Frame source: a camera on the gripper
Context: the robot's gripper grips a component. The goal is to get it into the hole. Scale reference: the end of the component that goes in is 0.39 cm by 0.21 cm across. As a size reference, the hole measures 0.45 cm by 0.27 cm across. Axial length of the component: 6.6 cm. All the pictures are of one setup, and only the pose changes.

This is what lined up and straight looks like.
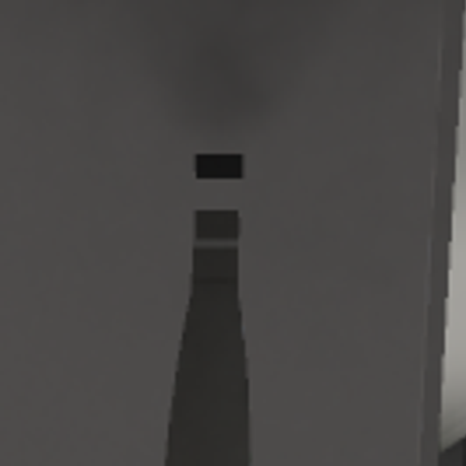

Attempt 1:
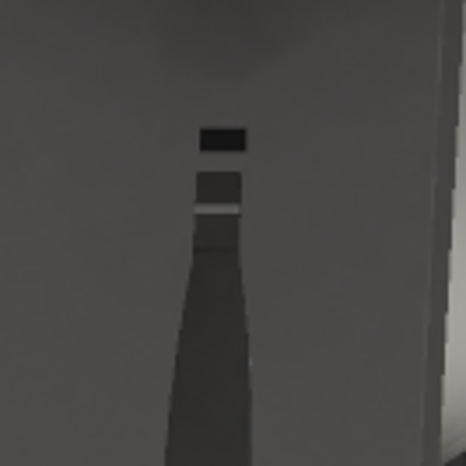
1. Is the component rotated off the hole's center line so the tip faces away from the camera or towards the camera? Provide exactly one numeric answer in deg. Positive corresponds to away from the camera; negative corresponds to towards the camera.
-7
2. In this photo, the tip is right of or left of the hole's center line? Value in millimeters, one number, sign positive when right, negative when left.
-0.2
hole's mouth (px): (223, 140)
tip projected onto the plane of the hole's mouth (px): (221, 113)

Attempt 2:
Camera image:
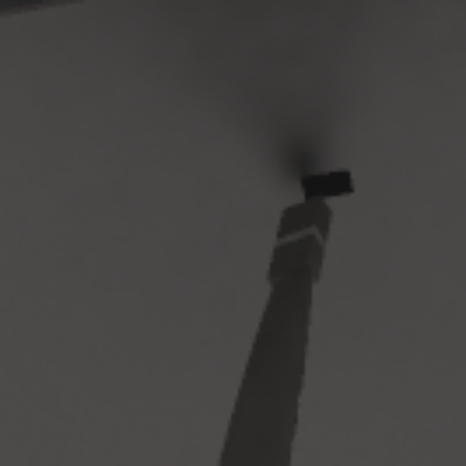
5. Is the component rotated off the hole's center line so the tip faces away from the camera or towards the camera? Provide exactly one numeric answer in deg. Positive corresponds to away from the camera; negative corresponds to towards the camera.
-1
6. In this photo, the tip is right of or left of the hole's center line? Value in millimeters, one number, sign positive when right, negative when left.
-1.8
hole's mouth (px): (327, 185)
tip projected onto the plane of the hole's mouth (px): (307, 192)

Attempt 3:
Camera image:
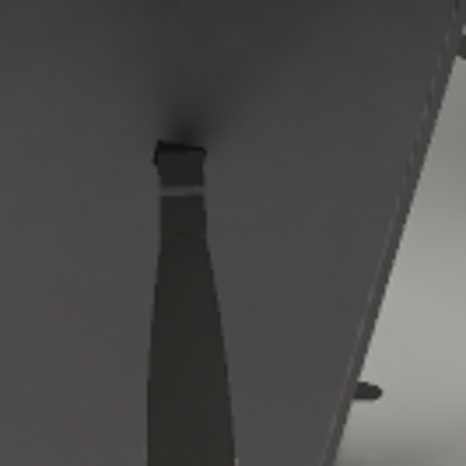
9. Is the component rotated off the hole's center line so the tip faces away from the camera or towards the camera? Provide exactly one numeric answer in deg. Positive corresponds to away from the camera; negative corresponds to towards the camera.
-8
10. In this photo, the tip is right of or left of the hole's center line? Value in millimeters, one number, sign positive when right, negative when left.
0.1
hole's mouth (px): (179, 156)
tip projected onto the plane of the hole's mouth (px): (181, 158)

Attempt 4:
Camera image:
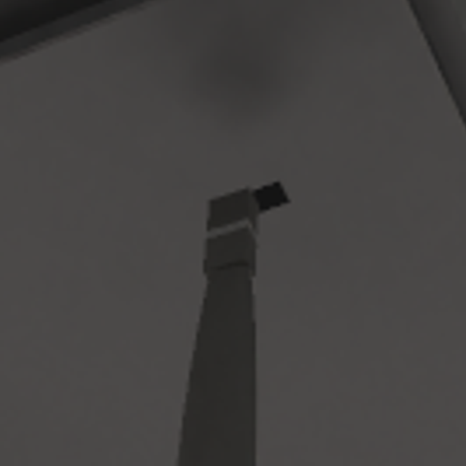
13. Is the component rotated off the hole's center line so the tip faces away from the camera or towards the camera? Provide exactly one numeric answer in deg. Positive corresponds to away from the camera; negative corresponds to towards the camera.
-2
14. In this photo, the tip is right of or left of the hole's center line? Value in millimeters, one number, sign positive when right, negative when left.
-2.7
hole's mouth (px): (263, 199)
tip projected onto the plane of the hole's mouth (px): (235, 150)

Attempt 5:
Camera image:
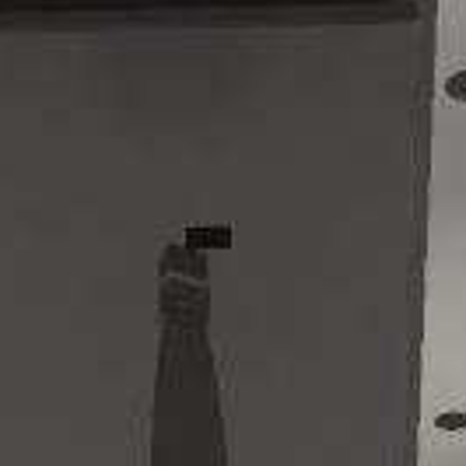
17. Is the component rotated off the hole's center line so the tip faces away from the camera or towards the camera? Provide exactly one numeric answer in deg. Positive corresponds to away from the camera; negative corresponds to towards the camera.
0
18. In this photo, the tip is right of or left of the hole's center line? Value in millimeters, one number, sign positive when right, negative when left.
-2.5
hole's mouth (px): (208, 238)
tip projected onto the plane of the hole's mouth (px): (180, 176)

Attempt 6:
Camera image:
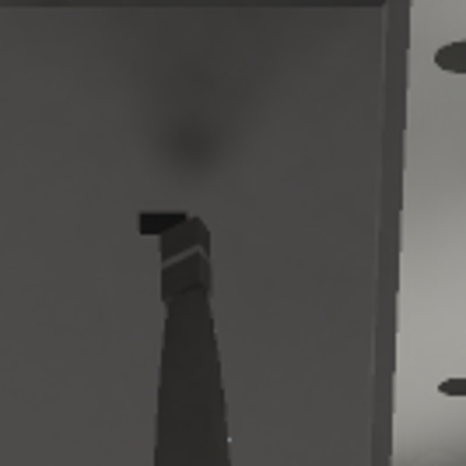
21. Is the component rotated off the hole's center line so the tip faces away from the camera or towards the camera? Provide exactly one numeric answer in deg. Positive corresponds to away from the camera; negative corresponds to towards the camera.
1
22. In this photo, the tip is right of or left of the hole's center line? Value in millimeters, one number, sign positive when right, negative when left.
2.1
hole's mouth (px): (162, 223)
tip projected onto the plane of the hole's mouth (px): (186, 195)

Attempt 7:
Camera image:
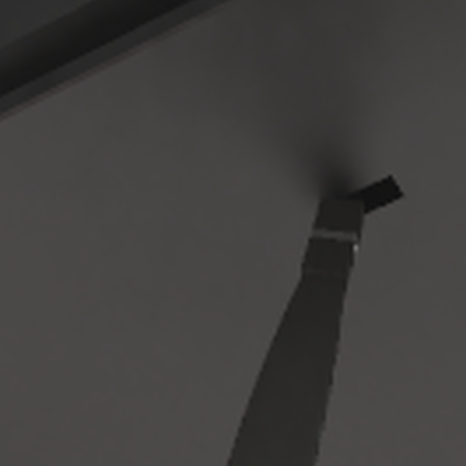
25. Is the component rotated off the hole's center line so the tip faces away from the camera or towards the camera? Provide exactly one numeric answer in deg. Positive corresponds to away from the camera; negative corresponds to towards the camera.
-1
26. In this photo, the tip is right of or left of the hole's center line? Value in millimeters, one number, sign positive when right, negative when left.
-2.9
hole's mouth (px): (375, 196)
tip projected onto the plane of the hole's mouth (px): (343, 205)
